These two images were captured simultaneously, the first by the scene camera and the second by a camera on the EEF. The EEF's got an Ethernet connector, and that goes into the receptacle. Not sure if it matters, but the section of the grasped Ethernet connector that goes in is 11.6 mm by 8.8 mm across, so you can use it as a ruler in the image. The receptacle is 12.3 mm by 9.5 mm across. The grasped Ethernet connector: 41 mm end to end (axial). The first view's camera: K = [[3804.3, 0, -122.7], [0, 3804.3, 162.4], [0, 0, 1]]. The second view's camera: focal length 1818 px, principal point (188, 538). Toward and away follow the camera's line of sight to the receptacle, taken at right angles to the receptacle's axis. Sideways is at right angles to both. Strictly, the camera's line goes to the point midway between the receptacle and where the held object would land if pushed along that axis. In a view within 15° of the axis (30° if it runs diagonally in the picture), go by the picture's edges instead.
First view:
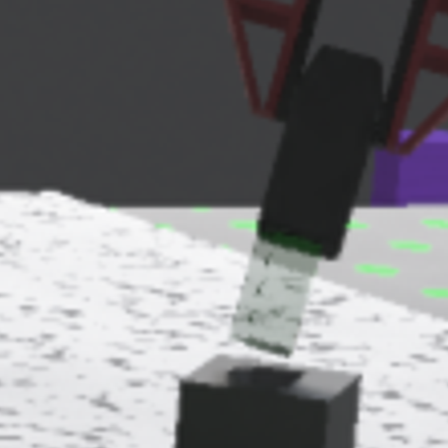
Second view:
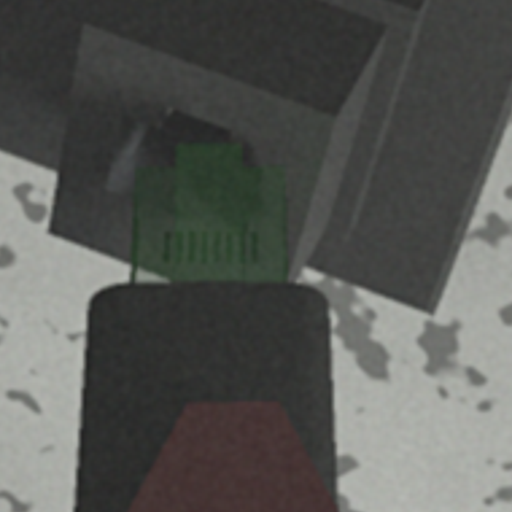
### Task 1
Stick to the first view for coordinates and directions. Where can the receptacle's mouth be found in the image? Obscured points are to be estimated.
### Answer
(272, 376)
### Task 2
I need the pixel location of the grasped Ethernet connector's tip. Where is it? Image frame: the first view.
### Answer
(268, 347)
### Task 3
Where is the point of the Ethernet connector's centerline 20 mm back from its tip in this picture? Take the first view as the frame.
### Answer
(307, 208)
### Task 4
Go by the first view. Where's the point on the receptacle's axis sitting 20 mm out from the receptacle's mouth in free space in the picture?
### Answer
(285, 231)
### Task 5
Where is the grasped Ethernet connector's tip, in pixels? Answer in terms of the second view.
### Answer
(210, 196)
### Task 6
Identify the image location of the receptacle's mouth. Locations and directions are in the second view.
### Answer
(183, 178)
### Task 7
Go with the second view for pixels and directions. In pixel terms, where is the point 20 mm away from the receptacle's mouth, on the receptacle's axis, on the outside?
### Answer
(93, 315)
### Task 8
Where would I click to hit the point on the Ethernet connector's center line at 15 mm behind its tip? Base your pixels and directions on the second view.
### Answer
(209, 335)
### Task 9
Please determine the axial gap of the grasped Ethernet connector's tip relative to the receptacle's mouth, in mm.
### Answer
3
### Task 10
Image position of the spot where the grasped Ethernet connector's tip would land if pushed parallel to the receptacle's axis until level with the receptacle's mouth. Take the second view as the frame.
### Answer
(223, 175)
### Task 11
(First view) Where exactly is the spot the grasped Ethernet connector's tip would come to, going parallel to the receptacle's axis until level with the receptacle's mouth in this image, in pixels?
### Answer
(265, 370)
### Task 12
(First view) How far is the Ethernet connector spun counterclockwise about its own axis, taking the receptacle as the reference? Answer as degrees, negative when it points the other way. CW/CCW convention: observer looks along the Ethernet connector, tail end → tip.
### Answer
11
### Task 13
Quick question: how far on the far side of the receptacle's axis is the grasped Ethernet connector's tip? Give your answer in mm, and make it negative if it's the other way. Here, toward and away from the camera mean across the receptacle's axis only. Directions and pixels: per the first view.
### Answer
3
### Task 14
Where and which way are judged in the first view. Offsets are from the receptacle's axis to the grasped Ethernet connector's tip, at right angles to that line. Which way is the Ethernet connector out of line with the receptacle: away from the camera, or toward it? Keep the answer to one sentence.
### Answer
It is out of line away from the camera.
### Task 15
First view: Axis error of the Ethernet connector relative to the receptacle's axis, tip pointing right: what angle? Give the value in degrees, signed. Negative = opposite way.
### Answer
-11
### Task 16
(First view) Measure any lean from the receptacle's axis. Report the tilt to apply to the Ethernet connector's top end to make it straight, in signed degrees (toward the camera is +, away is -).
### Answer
+18°
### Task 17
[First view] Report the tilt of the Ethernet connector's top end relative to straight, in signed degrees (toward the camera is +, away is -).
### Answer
-18°
